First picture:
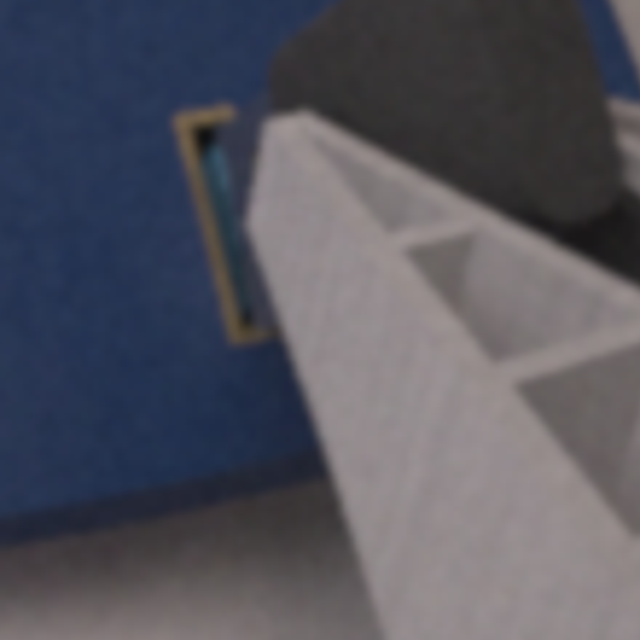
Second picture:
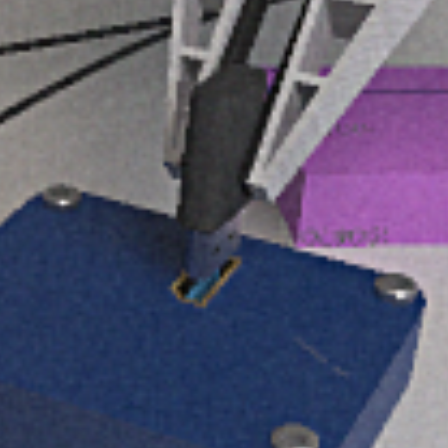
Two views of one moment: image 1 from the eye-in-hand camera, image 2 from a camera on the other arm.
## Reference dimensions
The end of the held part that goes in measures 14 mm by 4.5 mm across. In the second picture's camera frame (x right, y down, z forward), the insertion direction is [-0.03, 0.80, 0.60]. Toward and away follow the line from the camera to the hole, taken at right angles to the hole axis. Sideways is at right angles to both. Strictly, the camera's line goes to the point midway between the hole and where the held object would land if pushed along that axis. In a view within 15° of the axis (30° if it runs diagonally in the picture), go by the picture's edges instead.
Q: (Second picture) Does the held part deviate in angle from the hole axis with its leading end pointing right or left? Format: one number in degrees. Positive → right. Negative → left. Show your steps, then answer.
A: Leading end at (208, 263)
30 mm back along its center line: (230, 82)
If it were straight, that would be at (224, 90)
The difference has a component of 4.8 px right
At about 6.75 px/mm, that's 4.8 / 6.75 = 0.7 mm
Its rear end leans asin(0.7 / 30) = 1° that way, so its leading end points left
=> -1
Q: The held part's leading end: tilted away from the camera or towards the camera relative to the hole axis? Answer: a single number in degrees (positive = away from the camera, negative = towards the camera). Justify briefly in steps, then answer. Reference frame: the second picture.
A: Leading end at (208, 263)
30 mm back along its center line: (230, 82)
If it were straight, that would be at (224, 90)
The difference has a component of 9.6 px away from the camera
At about 2.8 px/mm, that's 9.6 / 2.8 = 3.4 mm
Its rear end leans asin(3.4 / 30) = 7° that way, so its leading end points towards the camera
=> -7
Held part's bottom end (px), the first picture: (264, 224)
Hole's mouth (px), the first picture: (248, 219)
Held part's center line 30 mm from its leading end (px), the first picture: (537, 52)
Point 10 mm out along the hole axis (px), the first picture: (318, 156)
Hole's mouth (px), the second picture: (203, 277)
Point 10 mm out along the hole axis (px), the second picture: (209, 223)
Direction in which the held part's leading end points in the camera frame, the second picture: [-0.07, 0.86, 0.51]
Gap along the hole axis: 1.9 mm
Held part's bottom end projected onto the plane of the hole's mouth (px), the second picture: (207, 274)
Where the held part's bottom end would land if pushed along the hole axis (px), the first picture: (251, 236)
